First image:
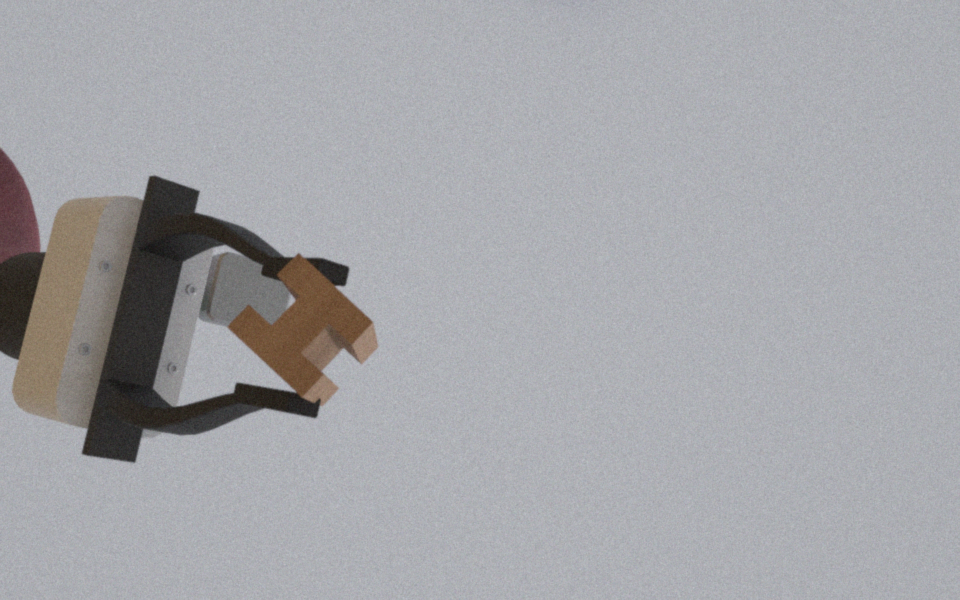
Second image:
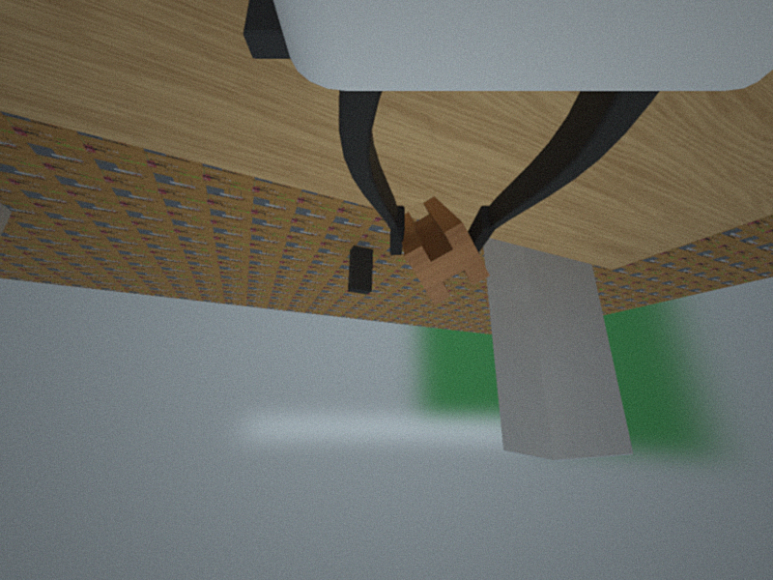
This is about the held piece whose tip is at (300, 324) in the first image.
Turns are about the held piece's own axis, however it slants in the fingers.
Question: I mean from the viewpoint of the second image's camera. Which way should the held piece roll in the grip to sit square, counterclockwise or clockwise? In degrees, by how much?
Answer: clockwise, 31 deg

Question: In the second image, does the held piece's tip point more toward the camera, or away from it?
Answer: away

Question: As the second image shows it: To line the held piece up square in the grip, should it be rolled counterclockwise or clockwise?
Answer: clockwise

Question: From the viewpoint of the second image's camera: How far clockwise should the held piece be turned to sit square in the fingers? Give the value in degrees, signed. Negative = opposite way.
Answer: 31
